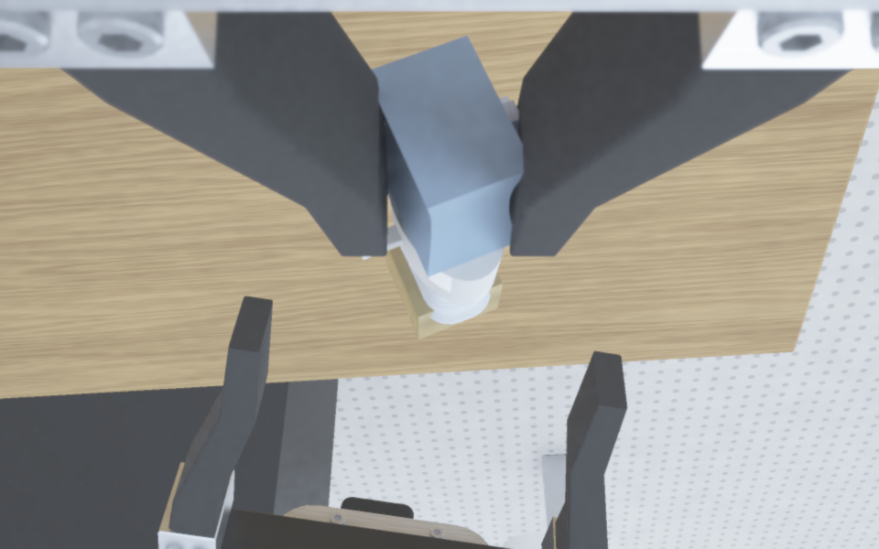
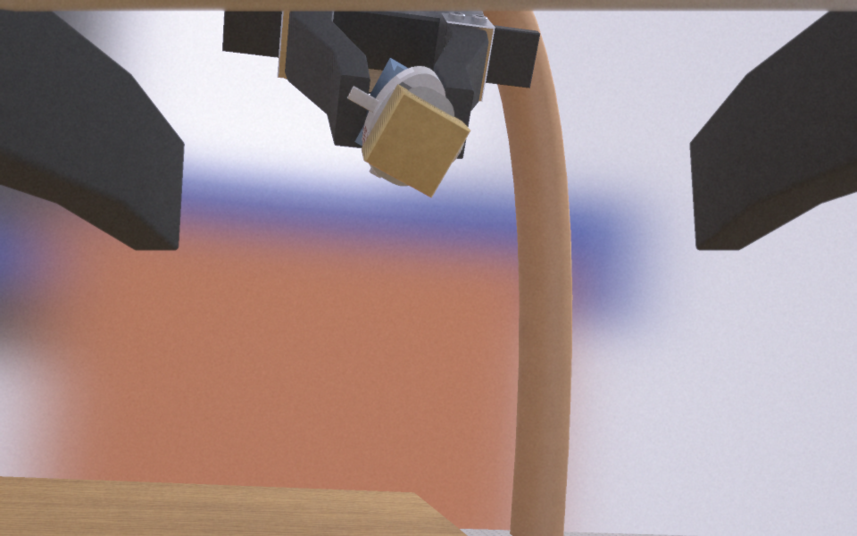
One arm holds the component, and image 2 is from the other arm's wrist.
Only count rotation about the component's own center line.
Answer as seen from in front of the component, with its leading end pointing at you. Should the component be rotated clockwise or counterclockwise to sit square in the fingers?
Counterclockwise
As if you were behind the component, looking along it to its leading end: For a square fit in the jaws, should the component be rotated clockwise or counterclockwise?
Clockwise
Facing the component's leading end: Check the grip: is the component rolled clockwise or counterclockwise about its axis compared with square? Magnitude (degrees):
22.9° clockwise
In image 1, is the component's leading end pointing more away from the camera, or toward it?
Away
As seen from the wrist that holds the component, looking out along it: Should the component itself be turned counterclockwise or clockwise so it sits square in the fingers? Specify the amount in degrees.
22.9° clockwise
